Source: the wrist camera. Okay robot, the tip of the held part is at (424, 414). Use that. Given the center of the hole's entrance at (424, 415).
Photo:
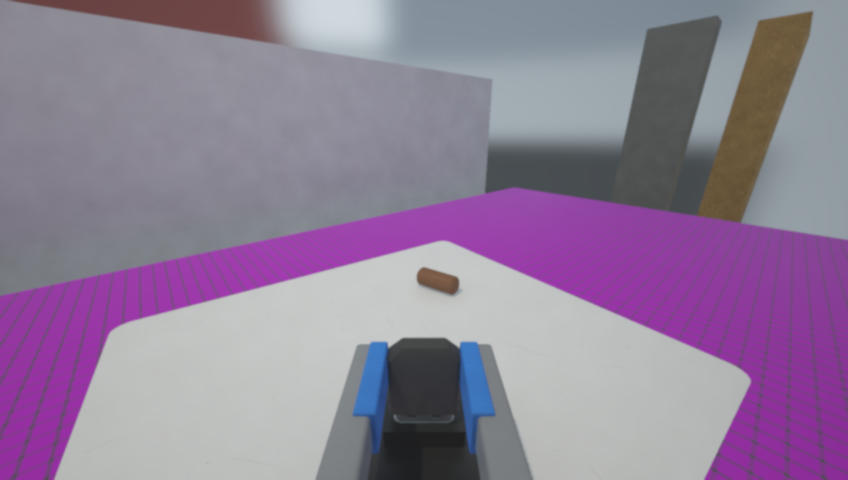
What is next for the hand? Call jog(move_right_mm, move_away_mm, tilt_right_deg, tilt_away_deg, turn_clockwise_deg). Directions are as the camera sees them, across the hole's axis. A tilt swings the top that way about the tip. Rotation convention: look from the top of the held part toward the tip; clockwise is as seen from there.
jog(0.0, 0.0, 0, 0, 0)

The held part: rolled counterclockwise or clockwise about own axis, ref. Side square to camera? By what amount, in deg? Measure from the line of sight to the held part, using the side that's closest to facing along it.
0°
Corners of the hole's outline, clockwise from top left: (396, 409), (451, 409), (452, 421), (395, 421)
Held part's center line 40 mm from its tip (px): (423, 353)
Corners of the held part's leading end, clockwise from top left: (397, 409), (450, 409), (452, 420), (396, 420)
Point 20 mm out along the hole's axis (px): (424, 385)
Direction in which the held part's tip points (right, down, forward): [0.00, 0.94, 0.35]
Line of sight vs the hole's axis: 40°

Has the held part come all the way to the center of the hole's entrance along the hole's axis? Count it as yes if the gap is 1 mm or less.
Yes
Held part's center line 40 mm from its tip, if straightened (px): (424, 352)
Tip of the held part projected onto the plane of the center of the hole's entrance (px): (424, 415)
